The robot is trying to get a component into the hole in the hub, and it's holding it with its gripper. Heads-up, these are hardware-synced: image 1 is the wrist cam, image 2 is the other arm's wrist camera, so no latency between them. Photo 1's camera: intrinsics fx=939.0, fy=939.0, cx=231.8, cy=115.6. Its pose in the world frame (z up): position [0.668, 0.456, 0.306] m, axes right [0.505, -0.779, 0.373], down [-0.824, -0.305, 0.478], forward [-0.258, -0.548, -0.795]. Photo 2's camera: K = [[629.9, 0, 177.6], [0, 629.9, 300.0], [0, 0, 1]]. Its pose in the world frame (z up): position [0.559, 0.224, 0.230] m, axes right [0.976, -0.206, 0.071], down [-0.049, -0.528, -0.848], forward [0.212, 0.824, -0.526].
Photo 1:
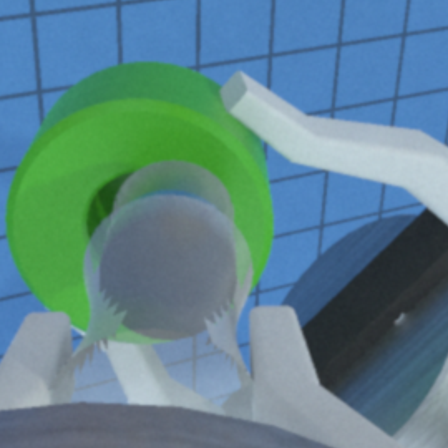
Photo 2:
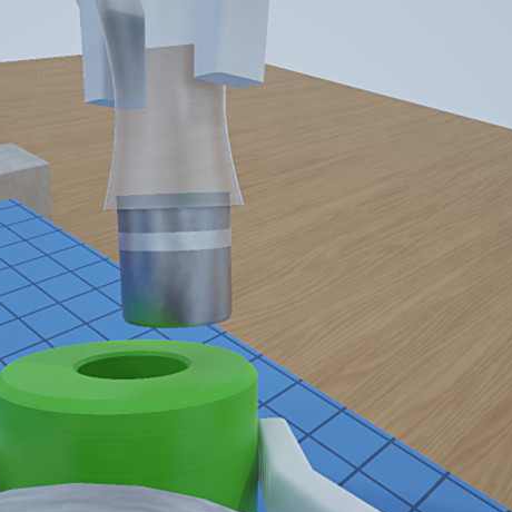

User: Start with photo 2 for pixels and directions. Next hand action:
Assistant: Move the component 11.0 mm left and 0.6 mm away from the camera. Then push it straight in.
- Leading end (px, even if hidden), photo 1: (173, 214)
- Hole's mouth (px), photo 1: (143, 226)
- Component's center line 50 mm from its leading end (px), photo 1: (161, 340)
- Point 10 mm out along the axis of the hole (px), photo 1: (140, 245)
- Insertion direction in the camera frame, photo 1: [-0.02, -0.31, 0.95]
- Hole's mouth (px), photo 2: (132, 363)
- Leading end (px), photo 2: (177, 317)
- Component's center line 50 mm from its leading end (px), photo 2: (169, 101)
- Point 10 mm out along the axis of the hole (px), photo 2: (131, 323)
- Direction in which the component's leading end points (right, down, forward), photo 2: [0.03, 0.99, 0.15]
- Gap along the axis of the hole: 11.1 mm
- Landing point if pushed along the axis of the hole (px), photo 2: (178, 363)
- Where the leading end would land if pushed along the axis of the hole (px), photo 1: (175, 194)
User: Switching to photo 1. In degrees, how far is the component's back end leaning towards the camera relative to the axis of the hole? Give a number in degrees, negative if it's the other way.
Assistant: -1
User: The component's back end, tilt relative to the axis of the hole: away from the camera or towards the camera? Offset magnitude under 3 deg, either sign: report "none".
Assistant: none
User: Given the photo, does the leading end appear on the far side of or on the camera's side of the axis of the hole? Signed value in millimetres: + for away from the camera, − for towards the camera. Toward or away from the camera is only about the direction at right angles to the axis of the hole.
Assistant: -9.0
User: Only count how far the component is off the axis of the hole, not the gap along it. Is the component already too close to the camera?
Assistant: Yes
